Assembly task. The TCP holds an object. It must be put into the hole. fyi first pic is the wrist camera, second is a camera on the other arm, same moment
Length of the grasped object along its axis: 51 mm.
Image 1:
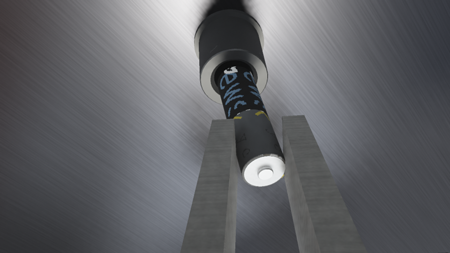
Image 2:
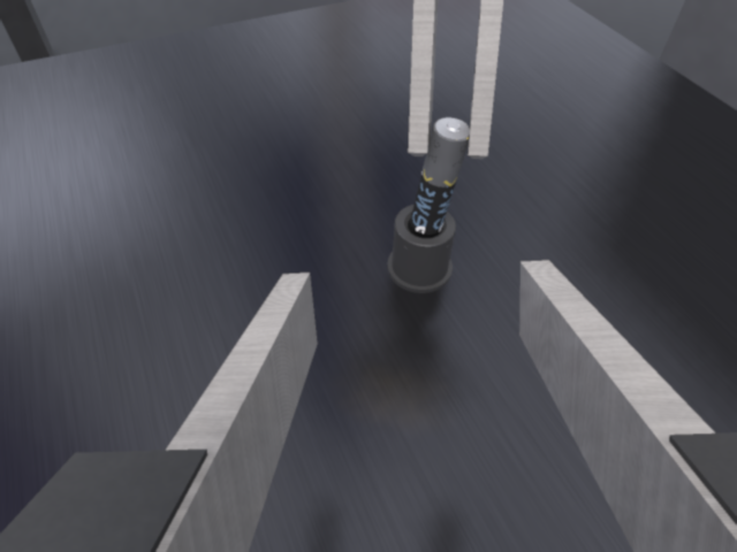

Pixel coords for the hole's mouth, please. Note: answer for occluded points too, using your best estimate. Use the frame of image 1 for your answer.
(234, 79)

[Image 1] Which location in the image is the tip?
(235, 81)

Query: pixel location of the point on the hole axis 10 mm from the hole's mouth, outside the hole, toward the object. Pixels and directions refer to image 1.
(236, 94)

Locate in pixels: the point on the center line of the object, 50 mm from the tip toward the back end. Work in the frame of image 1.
(264, 171)

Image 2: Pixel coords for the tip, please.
(426, 223)

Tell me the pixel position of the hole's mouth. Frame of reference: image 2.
(425, 223)

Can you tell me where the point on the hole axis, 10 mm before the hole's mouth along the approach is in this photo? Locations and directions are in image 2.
(427, 206)

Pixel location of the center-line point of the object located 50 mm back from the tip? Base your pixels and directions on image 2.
(452, 128)

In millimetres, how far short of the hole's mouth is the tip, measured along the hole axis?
0.8 mm

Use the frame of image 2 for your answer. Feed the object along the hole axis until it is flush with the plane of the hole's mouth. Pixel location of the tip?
(426, 224)

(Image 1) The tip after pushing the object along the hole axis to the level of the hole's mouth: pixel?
(235, 80)

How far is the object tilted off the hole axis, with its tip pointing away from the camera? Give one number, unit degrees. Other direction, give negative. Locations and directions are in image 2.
0

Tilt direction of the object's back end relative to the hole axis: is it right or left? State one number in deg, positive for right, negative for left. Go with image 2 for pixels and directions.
6

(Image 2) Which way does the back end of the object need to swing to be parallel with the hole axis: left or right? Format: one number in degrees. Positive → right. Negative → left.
-6

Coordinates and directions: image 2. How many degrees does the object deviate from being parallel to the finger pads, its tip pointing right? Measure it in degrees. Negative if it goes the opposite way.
-10

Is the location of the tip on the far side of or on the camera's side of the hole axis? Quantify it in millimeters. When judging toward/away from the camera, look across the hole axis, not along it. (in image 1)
far side, 0.5 mm
